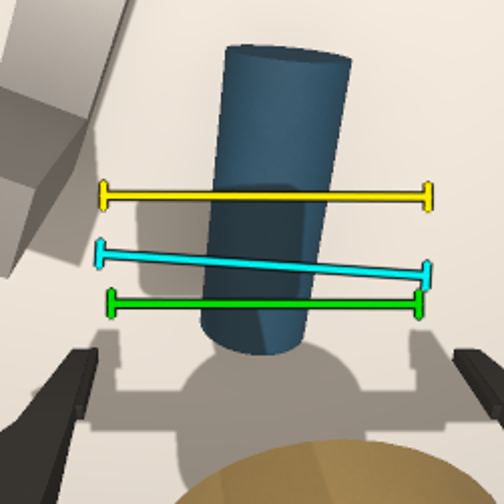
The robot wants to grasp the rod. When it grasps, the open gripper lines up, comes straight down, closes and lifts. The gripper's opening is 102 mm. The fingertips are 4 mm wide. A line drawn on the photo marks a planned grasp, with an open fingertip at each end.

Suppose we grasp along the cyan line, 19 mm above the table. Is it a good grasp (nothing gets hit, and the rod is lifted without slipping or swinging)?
Yes.
